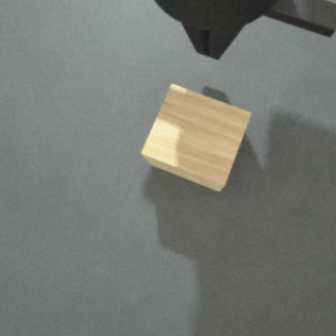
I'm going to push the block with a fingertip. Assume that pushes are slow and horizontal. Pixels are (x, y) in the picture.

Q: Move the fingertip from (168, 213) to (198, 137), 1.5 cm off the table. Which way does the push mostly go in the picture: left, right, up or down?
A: up

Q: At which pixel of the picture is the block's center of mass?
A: (196, 140)

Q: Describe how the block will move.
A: It slides along with almost no turn.
